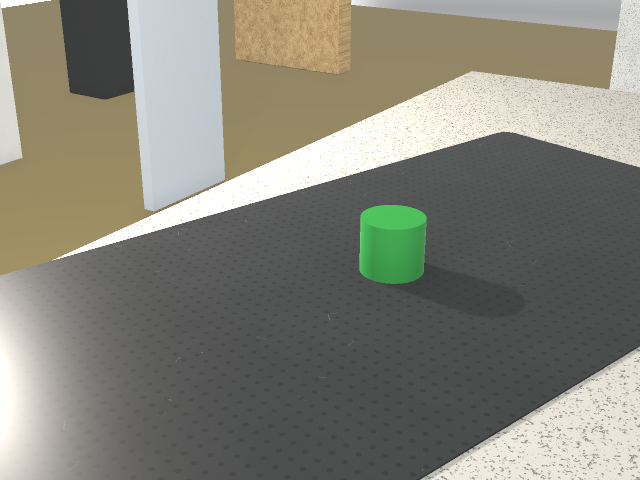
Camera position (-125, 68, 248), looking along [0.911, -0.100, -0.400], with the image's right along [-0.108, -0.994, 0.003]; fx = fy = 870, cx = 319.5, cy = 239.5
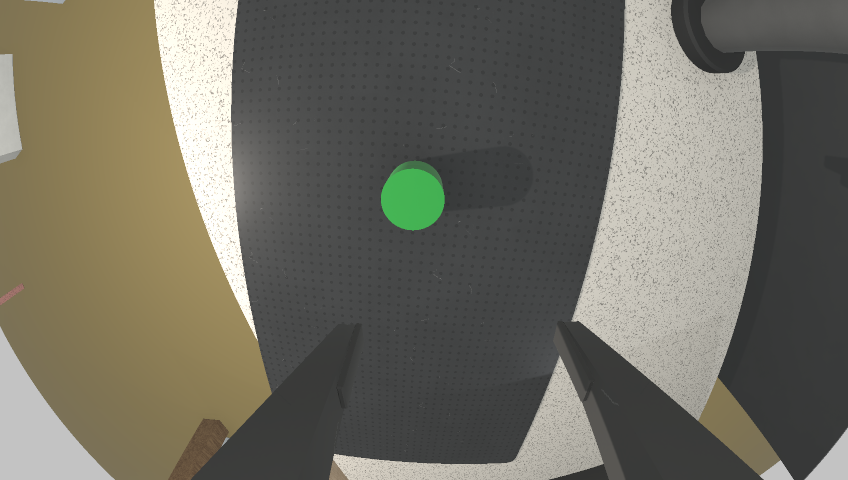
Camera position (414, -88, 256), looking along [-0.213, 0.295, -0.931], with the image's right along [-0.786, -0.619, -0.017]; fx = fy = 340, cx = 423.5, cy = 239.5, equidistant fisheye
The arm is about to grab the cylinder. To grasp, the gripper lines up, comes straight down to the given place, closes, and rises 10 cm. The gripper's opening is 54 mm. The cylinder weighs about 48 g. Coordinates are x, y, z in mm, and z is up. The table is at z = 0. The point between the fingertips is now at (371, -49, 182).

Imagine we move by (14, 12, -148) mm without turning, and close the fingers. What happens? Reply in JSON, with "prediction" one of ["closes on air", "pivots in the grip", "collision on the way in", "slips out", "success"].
{"prediction": "success"}

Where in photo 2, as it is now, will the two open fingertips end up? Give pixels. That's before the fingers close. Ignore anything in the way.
(376, 199) and (455, 199)

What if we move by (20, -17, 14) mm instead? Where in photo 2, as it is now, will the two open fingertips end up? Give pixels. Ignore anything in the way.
(317, 273) and (575, 273)

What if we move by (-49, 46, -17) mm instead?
(409, 430) and (531, 425)
